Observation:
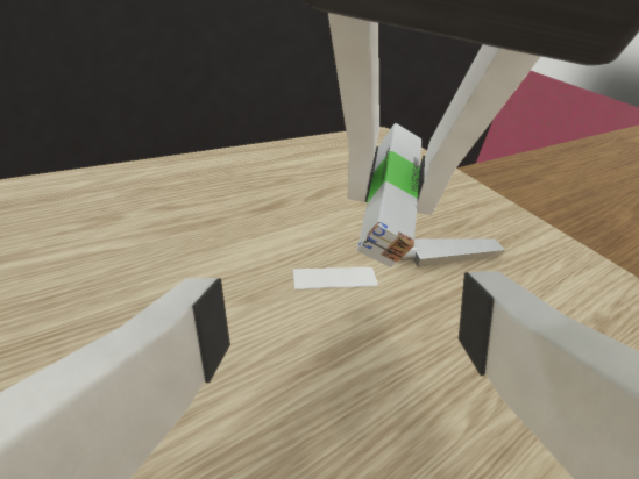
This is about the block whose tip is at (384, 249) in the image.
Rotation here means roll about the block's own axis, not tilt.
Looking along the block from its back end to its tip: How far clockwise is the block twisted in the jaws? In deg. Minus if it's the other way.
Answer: -22
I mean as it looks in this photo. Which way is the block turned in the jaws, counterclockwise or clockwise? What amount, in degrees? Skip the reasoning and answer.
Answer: 22° clockwise
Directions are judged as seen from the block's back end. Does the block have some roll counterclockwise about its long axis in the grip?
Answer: yes
